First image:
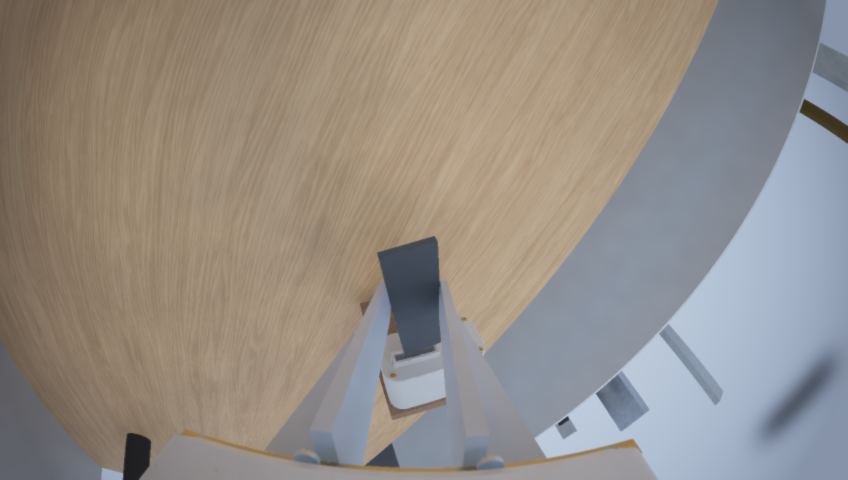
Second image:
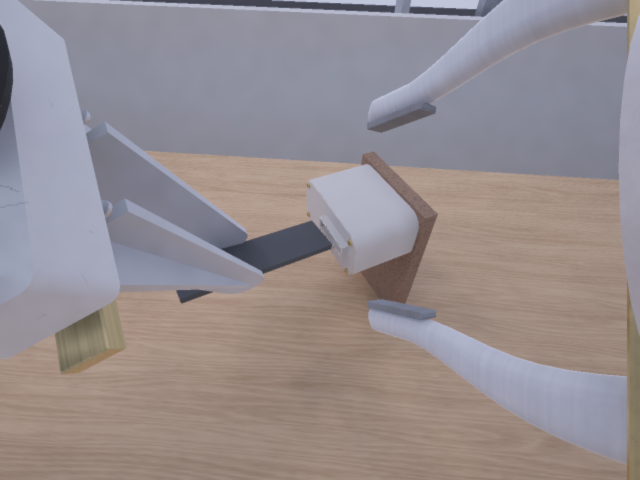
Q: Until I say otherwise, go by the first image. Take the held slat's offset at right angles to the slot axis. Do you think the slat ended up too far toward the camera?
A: No

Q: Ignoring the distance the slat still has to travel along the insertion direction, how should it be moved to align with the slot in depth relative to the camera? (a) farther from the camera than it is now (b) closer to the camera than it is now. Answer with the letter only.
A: b

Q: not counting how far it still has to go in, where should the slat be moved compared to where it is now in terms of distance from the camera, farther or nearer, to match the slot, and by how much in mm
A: nearer, 3.0 mm

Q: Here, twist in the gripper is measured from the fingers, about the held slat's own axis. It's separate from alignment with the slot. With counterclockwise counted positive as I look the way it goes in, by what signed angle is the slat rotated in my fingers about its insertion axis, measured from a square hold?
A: 19°

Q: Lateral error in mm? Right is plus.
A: 5.2 mm

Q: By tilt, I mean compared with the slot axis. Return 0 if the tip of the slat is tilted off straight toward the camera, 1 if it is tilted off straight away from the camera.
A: 1

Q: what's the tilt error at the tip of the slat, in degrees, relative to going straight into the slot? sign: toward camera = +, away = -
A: -8°

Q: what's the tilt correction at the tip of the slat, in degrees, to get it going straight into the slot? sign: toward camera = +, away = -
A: +8°

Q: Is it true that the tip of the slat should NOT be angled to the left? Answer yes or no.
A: no

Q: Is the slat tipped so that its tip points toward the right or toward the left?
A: Its tip points toward the right.

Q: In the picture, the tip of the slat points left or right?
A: right
